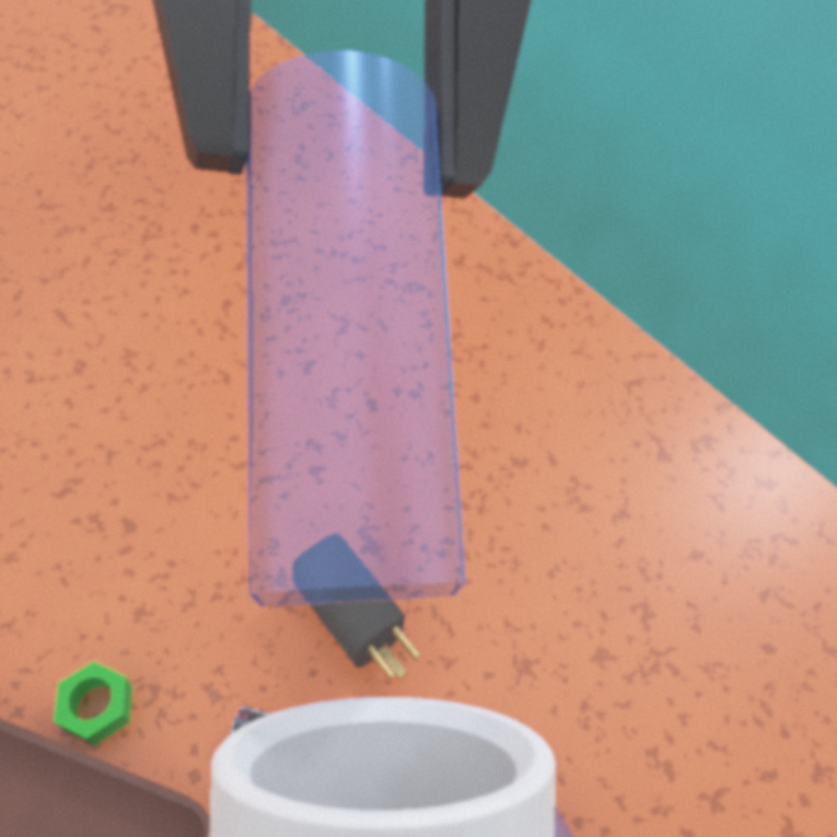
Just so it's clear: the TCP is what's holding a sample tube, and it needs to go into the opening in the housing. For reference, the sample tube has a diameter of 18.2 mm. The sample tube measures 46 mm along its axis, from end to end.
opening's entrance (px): [384, 745]
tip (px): [359, 601]
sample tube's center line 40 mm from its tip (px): [343, 169]
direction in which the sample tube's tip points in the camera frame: [0.05, 0.97, -0.22]
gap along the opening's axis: 9.1 mm
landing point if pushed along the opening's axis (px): [357, 711]
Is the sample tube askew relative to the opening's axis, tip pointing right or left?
right
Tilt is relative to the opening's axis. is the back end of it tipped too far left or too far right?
left
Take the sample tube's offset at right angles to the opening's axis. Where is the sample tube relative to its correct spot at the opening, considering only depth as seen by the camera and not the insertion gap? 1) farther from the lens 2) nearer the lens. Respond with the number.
1
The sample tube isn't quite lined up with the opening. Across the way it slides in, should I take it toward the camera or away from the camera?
toward
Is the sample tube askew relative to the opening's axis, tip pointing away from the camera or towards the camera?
towards
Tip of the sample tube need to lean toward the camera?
No
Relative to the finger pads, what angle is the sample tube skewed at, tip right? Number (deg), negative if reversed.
0
